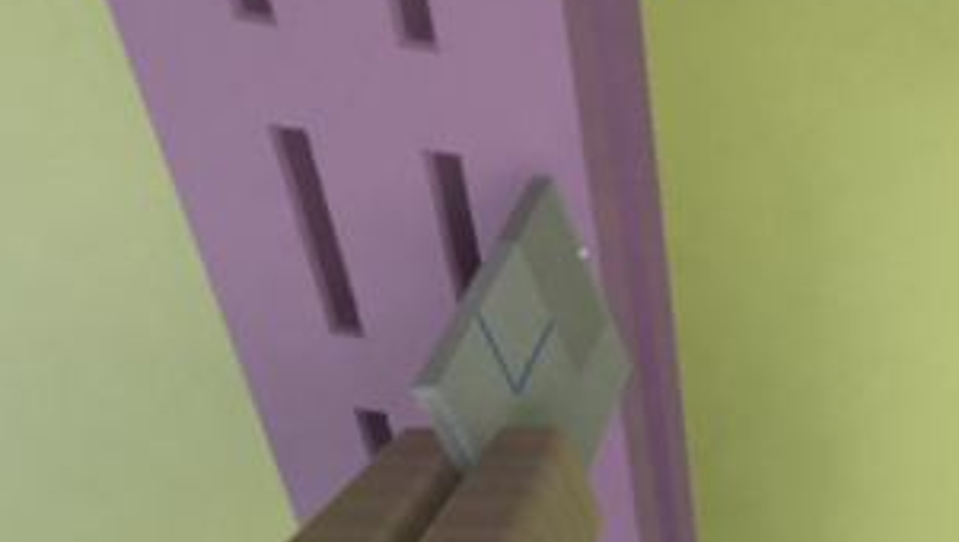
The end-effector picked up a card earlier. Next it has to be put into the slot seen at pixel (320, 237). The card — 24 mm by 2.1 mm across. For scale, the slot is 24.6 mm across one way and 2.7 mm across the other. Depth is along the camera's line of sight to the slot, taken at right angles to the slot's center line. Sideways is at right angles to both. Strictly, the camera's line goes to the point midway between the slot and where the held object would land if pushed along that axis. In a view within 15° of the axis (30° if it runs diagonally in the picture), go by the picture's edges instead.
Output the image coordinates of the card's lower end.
x=585, y=275
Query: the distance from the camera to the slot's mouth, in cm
18.1 cm
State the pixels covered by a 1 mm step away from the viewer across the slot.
6.9
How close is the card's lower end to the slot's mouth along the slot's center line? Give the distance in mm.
2 mm
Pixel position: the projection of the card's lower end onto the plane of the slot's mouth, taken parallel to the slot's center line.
x=593, y=262
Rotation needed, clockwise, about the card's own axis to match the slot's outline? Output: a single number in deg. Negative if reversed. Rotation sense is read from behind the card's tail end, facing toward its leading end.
12
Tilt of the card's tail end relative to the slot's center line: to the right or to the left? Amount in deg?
3° right
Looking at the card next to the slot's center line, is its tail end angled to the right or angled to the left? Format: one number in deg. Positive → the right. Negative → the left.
3
